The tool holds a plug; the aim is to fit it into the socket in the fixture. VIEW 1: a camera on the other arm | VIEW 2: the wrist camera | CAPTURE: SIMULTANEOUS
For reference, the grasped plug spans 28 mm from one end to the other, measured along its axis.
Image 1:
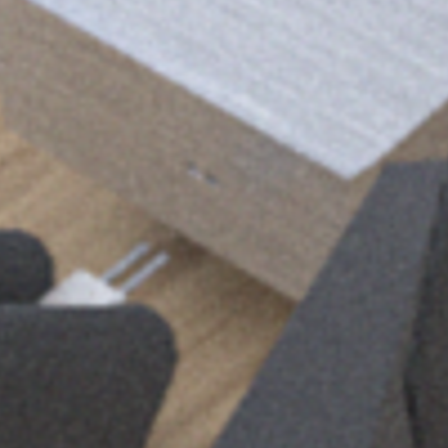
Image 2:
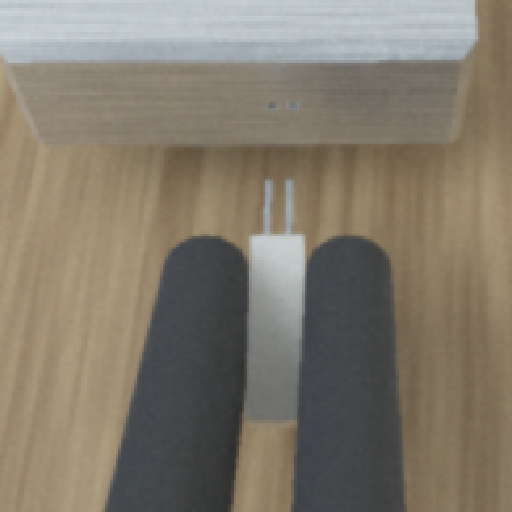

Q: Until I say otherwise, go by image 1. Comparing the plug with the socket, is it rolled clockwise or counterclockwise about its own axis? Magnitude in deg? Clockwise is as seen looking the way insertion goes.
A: Hard to tell from this view: probably between 7.0° clockwise and 27.0° counterclockwise. I'd look again from closer, or from another side.

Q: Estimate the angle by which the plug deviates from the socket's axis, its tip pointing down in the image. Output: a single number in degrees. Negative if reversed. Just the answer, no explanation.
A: 0.0

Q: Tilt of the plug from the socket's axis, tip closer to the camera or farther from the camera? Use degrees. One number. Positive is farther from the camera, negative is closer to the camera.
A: +0.6

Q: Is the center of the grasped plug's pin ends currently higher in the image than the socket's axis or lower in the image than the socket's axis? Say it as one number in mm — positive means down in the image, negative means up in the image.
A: +3.2

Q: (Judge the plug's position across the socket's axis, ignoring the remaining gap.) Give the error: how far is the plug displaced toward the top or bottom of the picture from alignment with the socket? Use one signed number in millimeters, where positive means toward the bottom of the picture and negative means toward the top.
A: +3.2 mm

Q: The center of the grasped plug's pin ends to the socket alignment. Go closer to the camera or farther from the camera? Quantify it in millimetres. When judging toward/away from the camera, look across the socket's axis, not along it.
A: Closer, 5.1 mm

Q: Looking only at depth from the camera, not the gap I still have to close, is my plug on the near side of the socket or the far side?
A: It's on the far side.
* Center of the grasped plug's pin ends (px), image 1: (156, 252)
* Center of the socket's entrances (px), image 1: (201, 173)
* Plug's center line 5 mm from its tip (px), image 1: (121, 281)
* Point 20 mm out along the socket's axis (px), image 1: (59, 290)
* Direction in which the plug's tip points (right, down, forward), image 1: [0.57, -0.58, 0.58]
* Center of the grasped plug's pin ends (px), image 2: (279, 181)
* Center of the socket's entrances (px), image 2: (283, 106)
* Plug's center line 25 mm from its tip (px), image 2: (274, 397)
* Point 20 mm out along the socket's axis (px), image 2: (278, 271)
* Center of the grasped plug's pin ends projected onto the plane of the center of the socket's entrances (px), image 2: (280, 126)
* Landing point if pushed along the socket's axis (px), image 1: (204, 212)
